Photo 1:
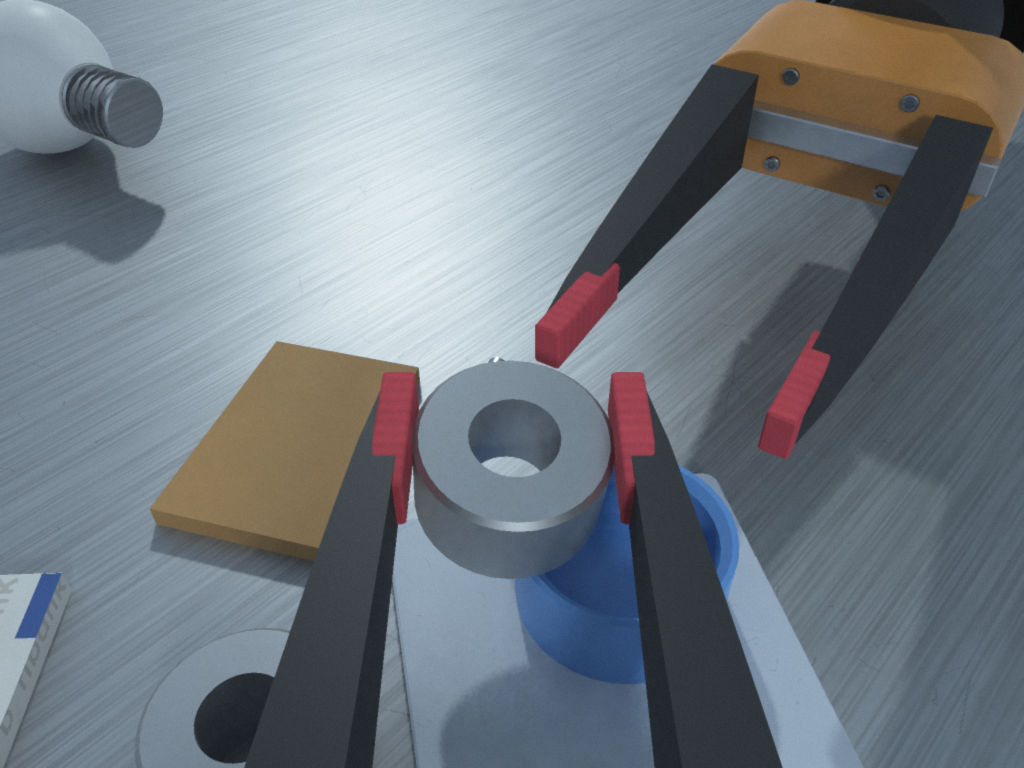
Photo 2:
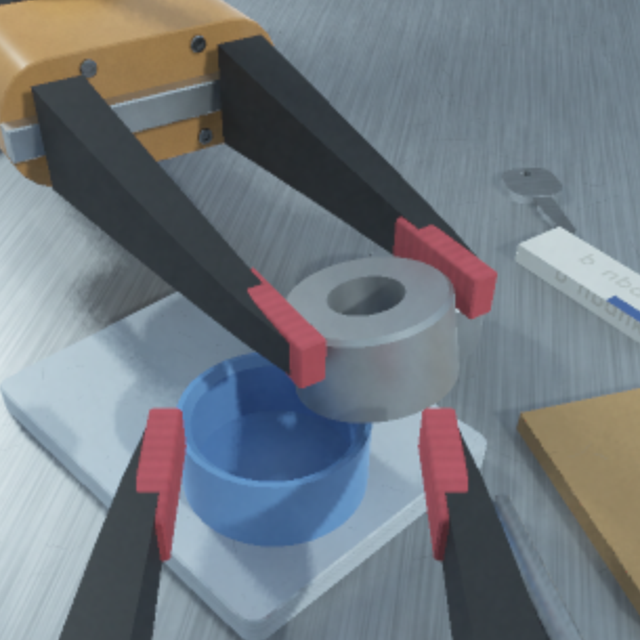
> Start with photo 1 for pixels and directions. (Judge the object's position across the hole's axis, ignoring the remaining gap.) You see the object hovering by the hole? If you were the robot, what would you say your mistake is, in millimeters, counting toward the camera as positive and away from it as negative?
-3 mm

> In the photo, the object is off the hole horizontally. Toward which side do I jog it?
The right side

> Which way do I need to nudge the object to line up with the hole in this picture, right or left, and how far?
Right, 25 mm

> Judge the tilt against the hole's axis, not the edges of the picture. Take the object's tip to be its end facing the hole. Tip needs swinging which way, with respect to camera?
Toward the camera.

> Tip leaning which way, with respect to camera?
Away from the camera.

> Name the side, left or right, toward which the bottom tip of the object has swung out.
left

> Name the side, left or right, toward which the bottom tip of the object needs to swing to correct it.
right

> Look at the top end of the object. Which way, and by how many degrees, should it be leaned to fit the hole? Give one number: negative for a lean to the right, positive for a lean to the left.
+5°
